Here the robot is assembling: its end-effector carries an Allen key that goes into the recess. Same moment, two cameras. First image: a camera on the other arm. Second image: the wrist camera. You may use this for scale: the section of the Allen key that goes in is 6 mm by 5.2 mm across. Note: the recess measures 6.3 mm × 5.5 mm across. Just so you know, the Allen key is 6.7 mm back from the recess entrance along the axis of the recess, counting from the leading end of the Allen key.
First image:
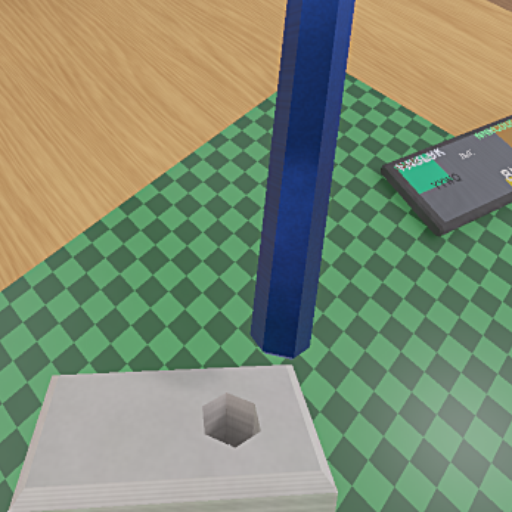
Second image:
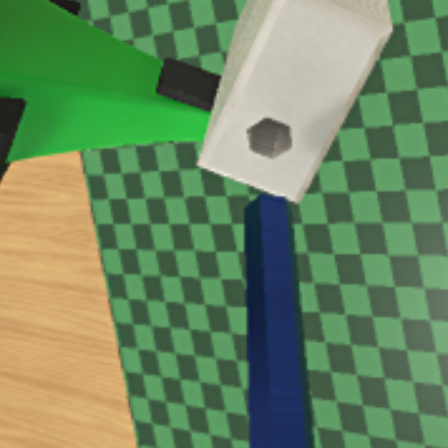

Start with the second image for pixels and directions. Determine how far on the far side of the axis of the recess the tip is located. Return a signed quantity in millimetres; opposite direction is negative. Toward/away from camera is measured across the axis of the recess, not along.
5.6
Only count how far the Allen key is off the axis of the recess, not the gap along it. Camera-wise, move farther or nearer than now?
Nearer
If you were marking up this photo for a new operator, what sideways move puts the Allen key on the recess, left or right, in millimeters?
Left, 0.8 mm
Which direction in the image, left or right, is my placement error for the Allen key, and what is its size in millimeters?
Right, 0.8 mm
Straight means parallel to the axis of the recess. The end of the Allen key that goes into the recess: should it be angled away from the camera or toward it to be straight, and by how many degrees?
Away from the camera, 8°
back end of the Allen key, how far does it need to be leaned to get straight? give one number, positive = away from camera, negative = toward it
-8°
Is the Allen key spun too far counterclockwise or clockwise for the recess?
Counterclockwise
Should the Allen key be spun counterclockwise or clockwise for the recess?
Clockwise
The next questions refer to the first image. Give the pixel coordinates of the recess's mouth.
(230, 418)
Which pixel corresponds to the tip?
(279, 344)
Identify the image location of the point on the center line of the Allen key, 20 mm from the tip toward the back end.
(302, 148)
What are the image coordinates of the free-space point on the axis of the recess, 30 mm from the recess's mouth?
(240, 126)
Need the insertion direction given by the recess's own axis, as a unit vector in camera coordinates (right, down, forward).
[0.00, 0.95, 0.30]
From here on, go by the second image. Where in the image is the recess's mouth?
(269, 138)
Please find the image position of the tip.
(268, 208)
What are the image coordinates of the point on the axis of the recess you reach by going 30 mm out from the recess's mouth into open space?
(246, 320)
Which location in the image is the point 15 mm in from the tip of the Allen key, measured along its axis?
(274, 315)
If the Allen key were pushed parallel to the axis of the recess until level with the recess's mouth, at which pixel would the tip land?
(271, 175)
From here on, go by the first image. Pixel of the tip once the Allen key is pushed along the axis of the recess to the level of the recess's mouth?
(275, 395)
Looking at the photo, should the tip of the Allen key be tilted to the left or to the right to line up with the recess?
To the right.
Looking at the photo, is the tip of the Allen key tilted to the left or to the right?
To the left.
